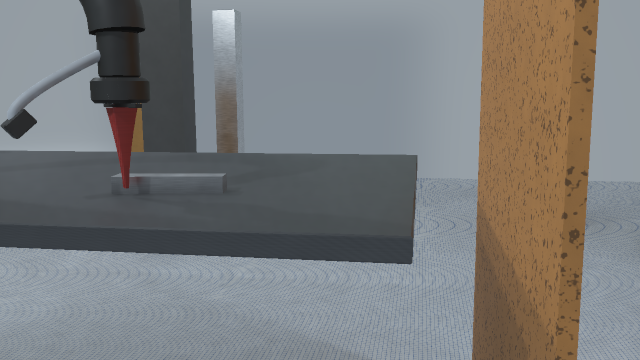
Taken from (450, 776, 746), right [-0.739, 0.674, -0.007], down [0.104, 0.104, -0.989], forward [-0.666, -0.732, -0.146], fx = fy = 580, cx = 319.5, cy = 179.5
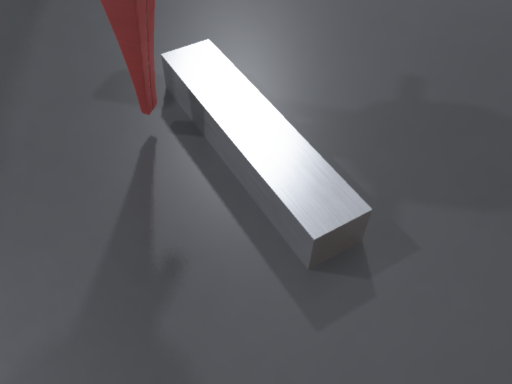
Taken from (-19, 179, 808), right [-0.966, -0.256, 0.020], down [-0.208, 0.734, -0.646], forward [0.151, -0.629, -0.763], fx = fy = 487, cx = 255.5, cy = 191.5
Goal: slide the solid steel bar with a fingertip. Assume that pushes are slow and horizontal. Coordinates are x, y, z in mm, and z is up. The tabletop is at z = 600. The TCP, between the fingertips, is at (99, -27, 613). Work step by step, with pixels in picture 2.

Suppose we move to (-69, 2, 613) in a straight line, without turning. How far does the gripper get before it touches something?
Path of the gripper's tip: (149, 109) to (428, 204)
Height above the table: 13 mm to 13 mm
After 30 mm, a finger hits the solid steel bar at (200, 63).
Answer: About 30 mm
